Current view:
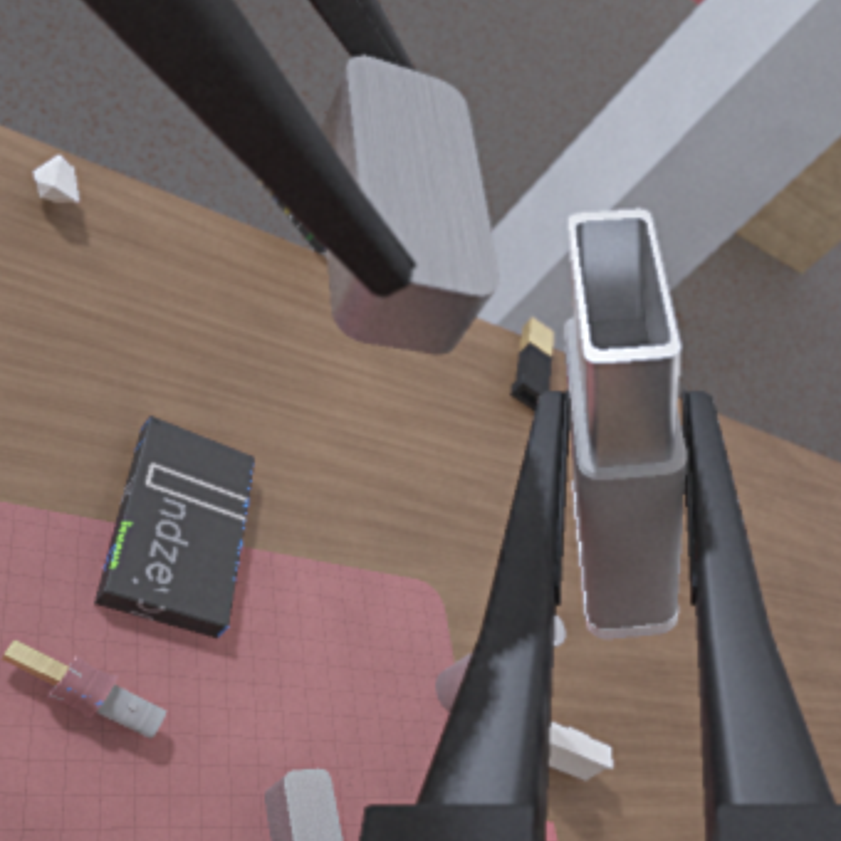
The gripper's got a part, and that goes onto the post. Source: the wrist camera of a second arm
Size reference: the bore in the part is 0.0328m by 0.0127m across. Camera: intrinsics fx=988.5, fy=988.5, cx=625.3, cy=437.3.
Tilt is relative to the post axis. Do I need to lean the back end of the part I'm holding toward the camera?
No.

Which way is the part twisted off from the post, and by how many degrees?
Counterclockwise, 9°

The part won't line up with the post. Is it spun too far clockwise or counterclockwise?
It's spun 9° too far counterclockwise.

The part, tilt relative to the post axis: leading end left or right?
left

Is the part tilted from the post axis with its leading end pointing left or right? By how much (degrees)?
30° left

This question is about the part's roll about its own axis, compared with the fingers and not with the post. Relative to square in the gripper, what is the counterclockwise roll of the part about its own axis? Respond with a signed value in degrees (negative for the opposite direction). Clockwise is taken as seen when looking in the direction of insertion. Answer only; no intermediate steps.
17

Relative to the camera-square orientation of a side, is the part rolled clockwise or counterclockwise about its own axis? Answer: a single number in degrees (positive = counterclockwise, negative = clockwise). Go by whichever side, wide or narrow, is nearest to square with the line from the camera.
25

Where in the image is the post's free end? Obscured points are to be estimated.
(620, 279)

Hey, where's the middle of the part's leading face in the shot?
(385, 236)

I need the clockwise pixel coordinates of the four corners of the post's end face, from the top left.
(567, 214), (649, 208), (681, 355), (586, 362)

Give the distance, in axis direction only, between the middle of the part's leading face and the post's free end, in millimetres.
8.4

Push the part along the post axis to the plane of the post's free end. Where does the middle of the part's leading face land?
(397, 288)

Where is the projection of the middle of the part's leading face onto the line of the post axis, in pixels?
(619, 227)

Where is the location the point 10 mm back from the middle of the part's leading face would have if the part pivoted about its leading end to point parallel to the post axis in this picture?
(370, 168)
